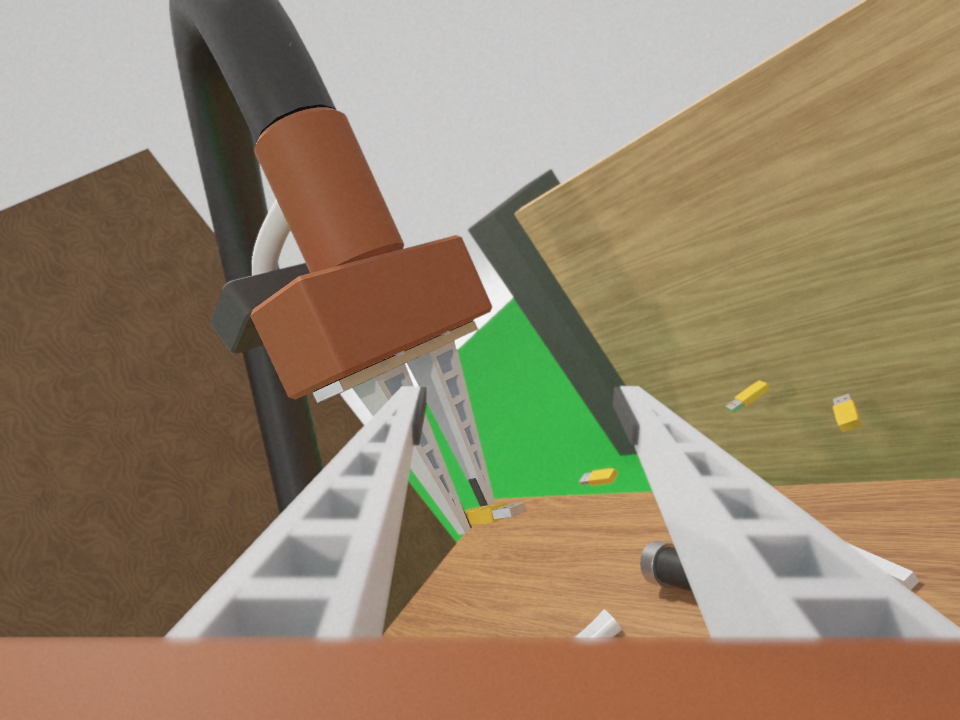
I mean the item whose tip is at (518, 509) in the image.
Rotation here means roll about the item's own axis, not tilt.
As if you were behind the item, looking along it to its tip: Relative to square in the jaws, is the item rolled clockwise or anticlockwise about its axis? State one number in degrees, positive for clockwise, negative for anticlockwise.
-15.5
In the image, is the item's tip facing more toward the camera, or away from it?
toward
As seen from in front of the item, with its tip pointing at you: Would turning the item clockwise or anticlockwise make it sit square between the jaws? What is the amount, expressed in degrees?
15.5 degrees anticlockwise
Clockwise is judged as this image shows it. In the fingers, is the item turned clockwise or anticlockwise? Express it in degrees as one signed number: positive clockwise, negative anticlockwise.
15.5
